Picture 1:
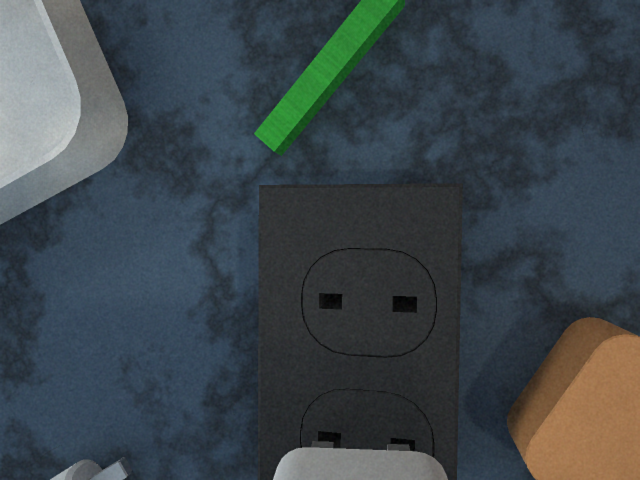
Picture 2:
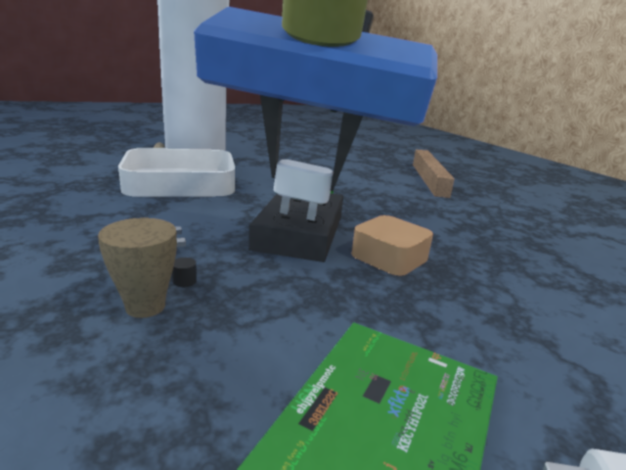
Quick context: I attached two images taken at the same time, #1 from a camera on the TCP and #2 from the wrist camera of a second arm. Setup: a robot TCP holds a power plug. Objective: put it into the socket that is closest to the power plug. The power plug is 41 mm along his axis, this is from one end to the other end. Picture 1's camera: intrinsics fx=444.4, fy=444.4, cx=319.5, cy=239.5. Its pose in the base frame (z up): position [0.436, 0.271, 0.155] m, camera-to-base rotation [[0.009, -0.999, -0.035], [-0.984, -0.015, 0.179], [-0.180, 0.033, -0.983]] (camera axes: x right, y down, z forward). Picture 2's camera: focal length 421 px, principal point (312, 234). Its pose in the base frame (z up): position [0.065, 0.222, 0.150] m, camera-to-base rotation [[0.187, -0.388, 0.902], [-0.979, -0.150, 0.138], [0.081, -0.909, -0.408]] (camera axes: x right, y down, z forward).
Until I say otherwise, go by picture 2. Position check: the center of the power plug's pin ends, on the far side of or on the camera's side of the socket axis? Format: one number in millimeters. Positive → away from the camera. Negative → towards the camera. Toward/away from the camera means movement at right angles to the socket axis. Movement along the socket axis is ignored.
-0.3

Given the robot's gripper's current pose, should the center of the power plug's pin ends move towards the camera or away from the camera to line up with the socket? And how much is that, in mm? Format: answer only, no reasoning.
0.3 mm away

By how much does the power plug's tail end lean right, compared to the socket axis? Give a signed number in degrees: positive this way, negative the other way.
+5

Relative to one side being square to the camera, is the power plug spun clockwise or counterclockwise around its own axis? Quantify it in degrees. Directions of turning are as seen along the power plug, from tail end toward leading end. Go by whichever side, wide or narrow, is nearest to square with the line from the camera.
8 deg clockwise

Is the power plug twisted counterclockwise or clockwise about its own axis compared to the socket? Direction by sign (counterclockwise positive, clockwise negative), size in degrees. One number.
+1

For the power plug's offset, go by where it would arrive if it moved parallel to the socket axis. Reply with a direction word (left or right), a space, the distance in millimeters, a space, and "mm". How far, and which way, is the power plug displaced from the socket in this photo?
left 1.4 mm

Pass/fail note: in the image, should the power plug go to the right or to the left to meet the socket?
To the right
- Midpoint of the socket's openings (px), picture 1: (365, 443)
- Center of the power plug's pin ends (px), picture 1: (360, 448)
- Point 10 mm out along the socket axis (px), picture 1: (362, 460)
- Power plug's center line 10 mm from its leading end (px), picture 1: (360, 466)
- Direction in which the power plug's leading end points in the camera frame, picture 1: [0.09, -0.03, 1.00]
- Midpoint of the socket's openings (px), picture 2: (298, 219)
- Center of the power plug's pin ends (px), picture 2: (297, 216)
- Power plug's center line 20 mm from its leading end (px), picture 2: (301, 192)
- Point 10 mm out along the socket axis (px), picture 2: (299, 207)
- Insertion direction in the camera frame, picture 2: [-0.08, 0.91, 0.41]
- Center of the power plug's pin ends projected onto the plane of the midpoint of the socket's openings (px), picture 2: (297, 219)
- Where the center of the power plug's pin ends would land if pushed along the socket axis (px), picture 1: (360, 444)

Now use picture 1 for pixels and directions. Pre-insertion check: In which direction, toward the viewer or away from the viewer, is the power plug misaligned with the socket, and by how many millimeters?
Away from the viewer, 0.7 mm

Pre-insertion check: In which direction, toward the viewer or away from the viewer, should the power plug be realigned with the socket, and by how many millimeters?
Toward the viewer, 0.7 mm
